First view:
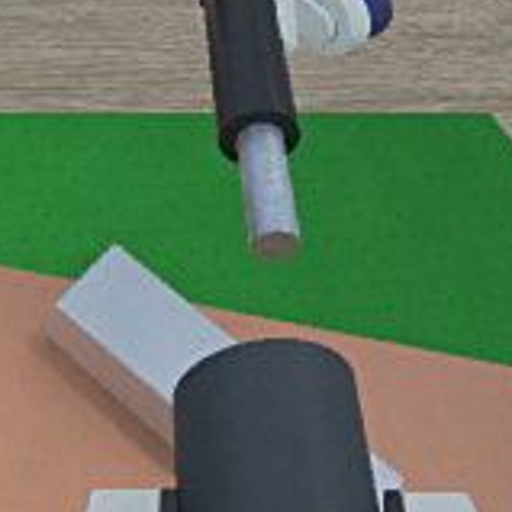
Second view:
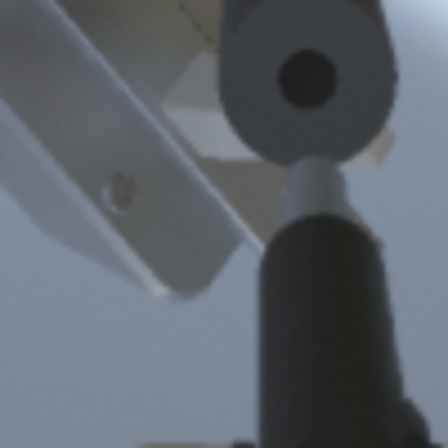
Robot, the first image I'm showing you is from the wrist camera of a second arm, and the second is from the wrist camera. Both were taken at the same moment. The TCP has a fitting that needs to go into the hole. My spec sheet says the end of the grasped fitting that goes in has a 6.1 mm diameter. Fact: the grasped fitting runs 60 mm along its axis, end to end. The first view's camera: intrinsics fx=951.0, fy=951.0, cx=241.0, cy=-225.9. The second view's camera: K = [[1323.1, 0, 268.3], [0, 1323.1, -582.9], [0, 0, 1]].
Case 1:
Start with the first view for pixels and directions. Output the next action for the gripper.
Shift the fitting 3.2 mm left and 2.0 mm away from the camera. Then guide it straight in.
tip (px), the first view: [275, 246]
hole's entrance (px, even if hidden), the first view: [263, 387]
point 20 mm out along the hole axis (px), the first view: [244, 214]
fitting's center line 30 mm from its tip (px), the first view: [246, 51]
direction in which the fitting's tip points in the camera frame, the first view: [0.11, 0.51, -0.85]
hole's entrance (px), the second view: [307, 79]
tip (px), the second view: [314, 187]
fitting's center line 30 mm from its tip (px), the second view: [331, 402]
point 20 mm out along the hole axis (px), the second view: [317, 178]
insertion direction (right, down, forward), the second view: [-0.01, 0.05, 1.00]
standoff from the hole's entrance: 14.2 mm
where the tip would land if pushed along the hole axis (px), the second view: [308, 115]
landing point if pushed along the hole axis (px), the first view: [293, 372]
